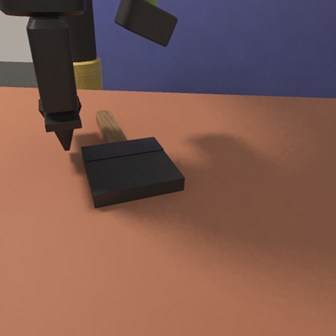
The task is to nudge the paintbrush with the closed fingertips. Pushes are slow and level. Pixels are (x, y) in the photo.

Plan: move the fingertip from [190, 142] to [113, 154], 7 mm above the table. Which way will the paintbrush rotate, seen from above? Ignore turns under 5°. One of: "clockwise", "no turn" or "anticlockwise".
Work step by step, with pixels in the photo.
In the photo, it goes mostly left.
The center of mass is at [122, 153].
The push's line passes through the center of mass.
Pushing left, through the center of mass, slides it with almost no turn.
Answer: no turn
